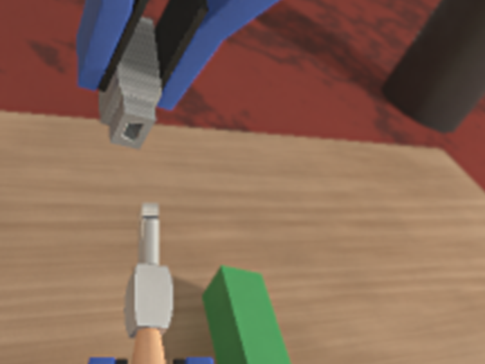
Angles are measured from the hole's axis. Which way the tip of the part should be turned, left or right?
It should be turned to the left.
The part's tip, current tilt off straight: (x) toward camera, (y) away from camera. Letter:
x
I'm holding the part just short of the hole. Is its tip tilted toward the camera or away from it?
Toward the camera.
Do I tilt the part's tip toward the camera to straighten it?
No.
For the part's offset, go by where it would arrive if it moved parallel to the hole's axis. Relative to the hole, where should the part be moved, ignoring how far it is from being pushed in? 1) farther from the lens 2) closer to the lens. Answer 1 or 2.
1
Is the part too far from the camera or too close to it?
Too close to the camera, by 1.3 mm.
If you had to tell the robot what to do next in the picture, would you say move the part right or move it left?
I'd say move it left.
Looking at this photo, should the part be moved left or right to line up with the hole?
It should be moved left.
